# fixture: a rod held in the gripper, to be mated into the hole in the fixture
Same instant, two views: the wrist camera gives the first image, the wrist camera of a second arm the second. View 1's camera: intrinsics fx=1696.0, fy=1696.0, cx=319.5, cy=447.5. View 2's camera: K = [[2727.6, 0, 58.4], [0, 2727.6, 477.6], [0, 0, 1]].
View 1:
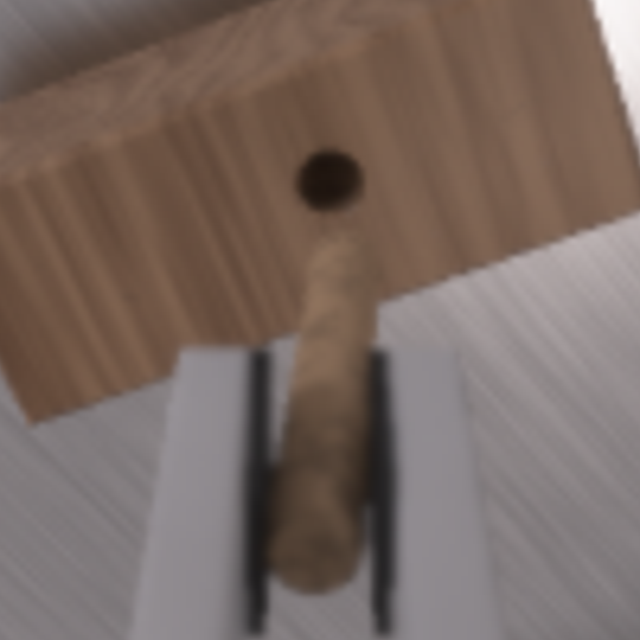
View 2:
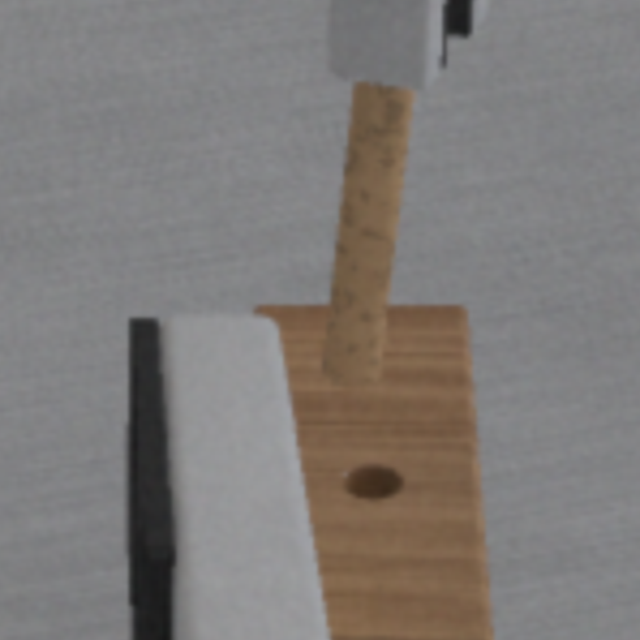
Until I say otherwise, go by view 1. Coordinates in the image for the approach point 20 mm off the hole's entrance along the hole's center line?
(332, 274)

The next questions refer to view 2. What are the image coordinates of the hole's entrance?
(372, 481)

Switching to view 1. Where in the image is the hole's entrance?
(330, 184)

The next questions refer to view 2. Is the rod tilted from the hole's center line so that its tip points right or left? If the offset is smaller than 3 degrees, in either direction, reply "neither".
left

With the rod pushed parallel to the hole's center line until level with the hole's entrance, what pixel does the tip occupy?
(347, 483)

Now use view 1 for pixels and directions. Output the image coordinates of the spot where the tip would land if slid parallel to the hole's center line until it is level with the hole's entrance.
(344, 207)

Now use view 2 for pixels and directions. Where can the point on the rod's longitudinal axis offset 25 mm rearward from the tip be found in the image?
(378, 139)

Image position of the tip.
(350, 376)

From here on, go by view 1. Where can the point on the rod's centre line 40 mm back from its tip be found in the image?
(321, 477)

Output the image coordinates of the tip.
(346, 261)

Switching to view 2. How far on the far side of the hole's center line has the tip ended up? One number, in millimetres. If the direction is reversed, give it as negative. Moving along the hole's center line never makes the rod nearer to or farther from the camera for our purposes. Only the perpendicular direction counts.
-0.4

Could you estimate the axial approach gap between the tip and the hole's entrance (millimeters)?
12.2 mm

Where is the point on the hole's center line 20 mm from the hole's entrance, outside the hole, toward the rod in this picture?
(377, 304)

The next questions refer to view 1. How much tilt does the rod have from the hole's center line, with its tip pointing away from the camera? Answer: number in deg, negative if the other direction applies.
4

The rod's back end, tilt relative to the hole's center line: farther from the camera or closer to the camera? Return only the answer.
closer
